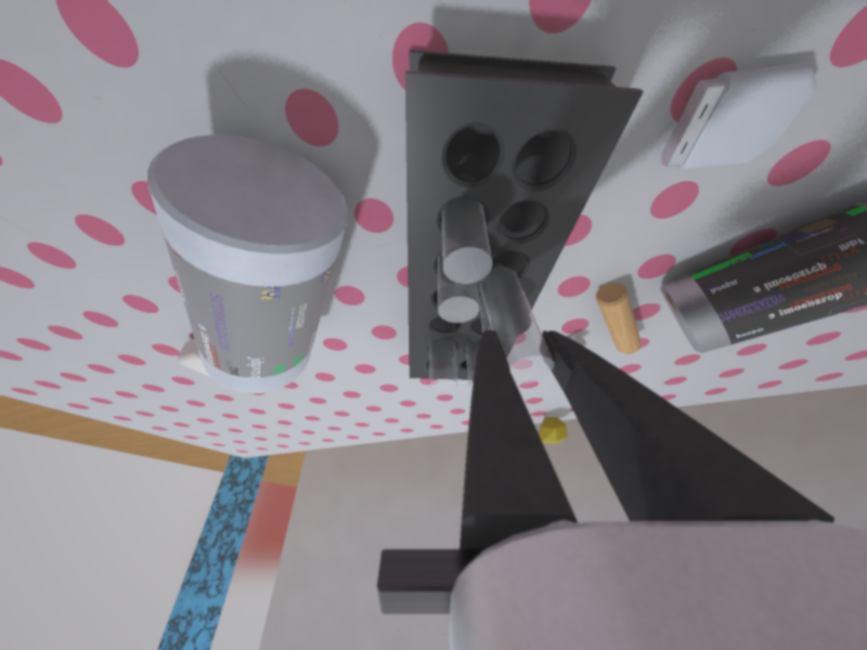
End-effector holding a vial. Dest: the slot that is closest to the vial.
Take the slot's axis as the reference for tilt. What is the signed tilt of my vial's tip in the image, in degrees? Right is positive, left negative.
-6°

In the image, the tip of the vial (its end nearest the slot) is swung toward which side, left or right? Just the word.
left

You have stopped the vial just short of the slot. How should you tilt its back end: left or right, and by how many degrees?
Left, 6°

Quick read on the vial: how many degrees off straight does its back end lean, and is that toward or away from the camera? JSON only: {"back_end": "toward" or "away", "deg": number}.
{"back_end": "toward", "deg": 5}

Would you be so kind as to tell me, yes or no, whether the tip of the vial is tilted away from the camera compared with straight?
Yes

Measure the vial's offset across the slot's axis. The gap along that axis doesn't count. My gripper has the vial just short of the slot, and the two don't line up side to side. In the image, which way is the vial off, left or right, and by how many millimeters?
Left, 5.5 mm
